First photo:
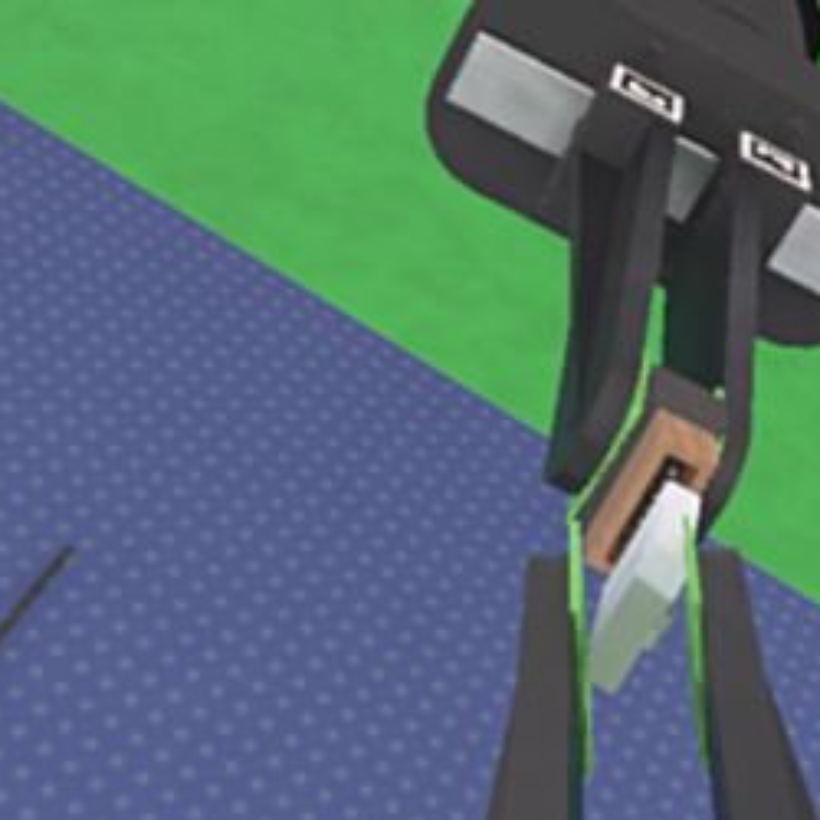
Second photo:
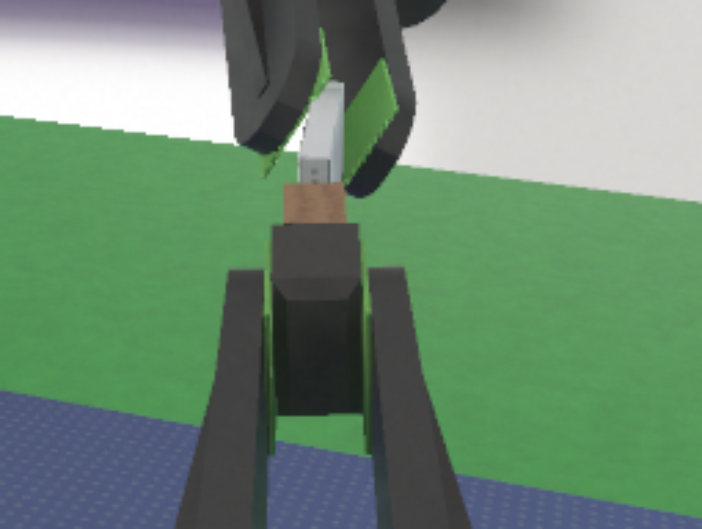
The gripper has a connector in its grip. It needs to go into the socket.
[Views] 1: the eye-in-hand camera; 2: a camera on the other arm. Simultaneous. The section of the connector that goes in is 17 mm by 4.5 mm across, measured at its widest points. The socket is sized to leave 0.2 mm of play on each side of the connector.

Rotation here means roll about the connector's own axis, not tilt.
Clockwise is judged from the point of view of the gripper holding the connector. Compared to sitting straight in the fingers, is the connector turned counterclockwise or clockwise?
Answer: Clockwise
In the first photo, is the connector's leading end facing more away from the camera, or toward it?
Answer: Away
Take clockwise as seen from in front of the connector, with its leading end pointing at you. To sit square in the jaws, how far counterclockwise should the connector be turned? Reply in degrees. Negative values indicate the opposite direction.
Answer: -31.7
